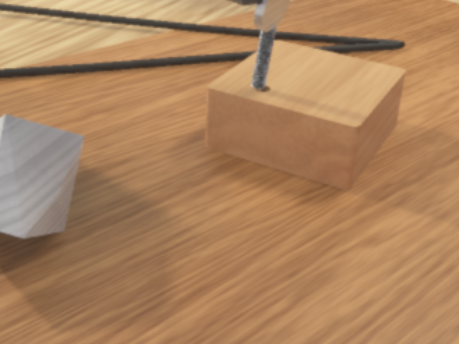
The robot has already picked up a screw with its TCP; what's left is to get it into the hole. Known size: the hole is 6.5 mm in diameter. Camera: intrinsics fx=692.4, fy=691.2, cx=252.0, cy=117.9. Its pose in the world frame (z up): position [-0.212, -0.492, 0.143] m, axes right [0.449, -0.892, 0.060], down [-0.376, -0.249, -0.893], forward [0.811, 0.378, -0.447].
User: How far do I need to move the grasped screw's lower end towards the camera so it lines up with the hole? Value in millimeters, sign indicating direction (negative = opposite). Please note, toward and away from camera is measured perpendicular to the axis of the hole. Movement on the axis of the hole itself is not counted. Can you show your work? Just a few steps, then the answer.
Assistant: Leading end at (258, 86), hole at (263, 88)
Gap along the axis ≈ 1.3 mm
Pushed straight in, it lands at (257, 89)
Its miss has a component of 1.1 px closer to the camera
Scale that way ≈ 1.0 px/mm
Offset = 1.1 / 1.0 = 1.1 mm
=> -1.1
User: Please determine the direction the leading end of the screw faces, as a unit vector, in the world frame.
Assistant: [0.05, 0.13, -0.99]
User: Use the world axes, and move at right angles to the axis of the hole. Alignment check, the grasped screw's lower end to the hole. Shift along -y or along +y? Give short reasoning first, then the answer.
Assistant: Move right ≈ 2.1 mm, along [0.41, -0.91, 0.00]
Move farther from the camera ≈ 1.1 mm, along [0.91, 0.41, 0.00]
y: 2.1 × -0.91 + 1.1 × 0.41 = -1.5 mm
=> -y
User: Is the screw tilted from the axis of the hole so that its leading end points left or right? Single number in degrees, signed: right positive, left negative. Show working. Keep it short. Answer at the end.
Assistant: Leading end at (258, 86)
30 mm back along its center line: (270, 19)
If it were straight, that would be at (263, 15)
The difference has a component of 7.9 px right
At about 2.59 px/mm, that's 7.9 / 2.59 = 3.1 mm
Its back end leans asin(3.1 / 30) = 6° that way, so its leading end points left
=> -6
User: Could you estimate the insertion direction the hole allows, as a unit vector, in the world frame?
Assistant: [0.00, 0.00, -1.00]
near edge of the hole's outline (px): (262, 91)
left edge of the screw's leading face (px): (251, 85)
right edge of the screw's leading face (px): (265, 87)
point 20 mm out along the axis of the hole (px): (266, 42)
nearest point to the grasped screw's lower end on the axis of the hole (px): (263, 85)
